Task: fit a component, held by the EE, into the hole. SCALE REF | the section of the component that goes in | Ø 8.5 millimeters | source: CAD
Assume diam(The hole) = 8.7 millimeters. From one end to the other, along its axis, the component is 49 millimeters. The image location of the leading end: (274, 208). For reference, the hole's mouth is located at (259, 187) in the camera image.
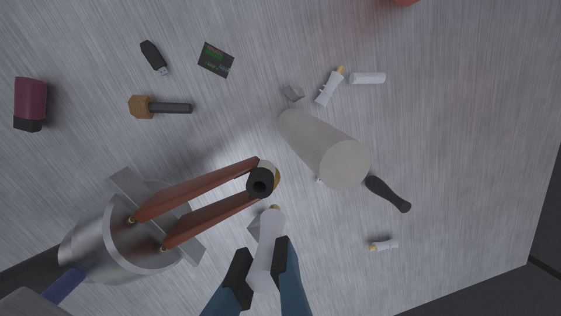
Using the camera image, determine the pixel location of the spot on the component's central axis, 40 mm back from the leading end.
(266, 263)
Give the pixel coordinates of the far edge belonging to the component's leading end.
(273, 212)
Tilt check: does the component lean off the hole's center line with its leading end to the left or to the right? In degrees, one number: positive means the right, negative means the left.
1
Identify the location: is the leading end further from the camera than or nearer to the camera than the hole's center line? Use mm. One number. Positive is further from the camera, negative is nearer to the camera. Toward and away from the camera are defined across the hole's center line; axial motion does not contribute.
13
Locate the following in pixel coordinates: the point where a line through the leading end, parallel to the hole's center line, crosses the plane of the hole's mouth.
(274, 206)
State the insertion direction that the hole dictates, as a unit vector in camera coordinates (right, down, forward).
[0.04, -0.41, 0.91]
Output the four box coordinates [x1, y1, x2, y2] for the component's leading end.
[269, 204, 279, 212]
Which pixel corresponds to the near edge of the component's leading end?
(275, 204)
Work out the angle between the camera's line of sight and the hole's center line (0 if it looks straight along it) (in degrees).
34°
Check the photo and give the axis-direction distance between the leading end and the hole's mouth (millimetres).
2 mm
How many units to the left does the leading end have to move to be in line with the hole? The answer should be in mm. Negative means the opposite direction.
12
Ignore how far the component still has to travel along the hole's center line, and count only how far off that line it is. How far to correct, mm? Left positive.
12 mm
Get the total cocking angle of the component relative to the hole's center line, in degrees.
2°
